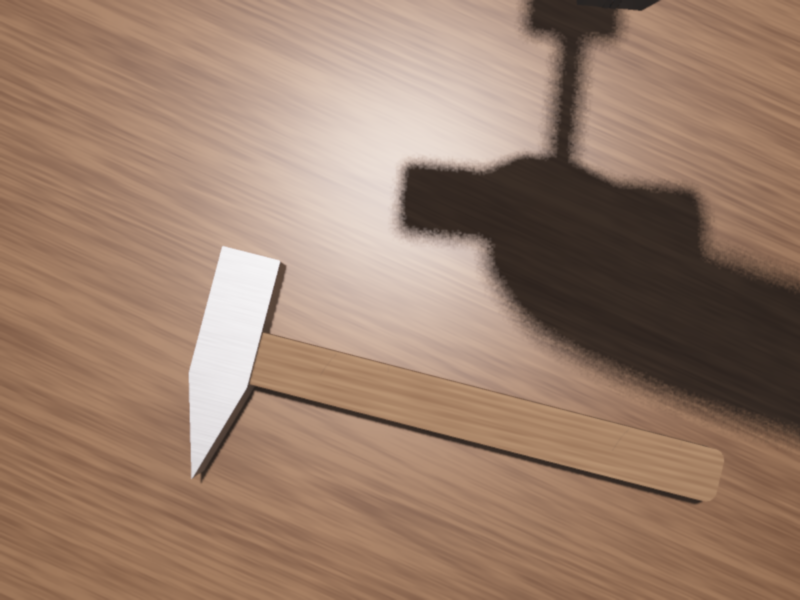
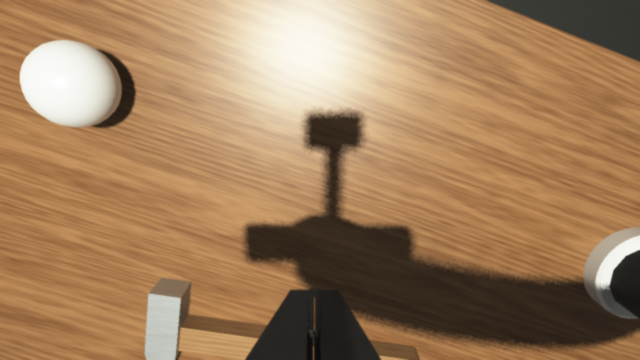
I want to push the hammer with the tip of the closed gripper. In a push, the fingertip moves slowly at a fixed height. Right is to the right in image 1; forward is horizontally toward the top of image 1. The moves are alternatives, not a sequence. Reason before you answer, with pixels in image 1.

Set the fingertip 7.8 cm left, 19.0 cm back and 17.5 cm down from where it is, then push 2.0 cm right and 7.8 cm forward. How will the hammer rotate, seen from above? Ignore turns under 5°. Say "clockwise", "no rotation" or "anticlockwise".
Center of mass: (263, 352)
Path: (390, 472) to (428, 323)
Looking along the push, its line passes 7.9 cm right of the center of mass.
Pushing on the right turns it counterclockwise.
Answer: anticlockwise

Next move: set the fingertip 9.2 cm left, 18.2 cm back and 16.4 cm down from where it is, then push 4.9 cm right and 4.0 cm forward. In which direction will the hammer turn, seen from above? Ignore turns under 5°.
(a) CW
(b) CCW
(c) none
Center of mass: (263, 352)
Path: (361, 459) to (456, 381)
Looking along the push, its line passes 7.4 cm right of the center of mass.
Pushing on the right turns it counterclockwise.
Answer: b
